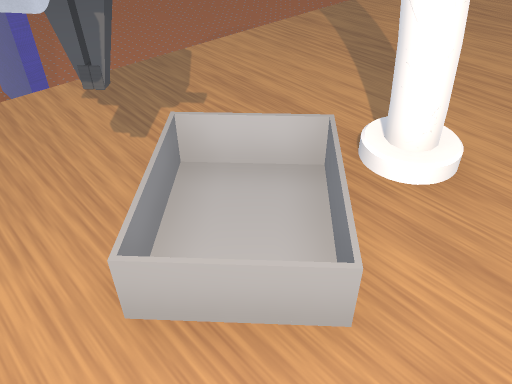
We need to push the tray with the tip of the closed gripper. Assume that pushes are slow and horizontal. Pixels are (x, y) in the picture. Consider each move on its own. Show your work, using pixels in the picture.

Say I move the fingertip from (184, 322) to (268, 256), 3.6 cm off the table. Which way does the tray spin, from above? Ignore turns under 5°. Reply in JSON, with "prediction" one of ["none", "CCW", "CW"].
Center of mass: (245, 209)
Looking along the push, its line passes 5.6 cm right of the center of mass.
Pushing on the right turns it counterclockwise.
Answer: {"prediction": "CCW"}

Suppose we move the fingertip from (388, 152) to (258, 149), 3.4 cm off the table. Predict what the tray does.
Center of mass: (245, 209)
Looking along the push, its line passes 5.7 cm right of the center of mass.
Pushing on the right turns it counterclockwise.
Answer: It slides, and turns counterclockwise by about 30° (seen from above).
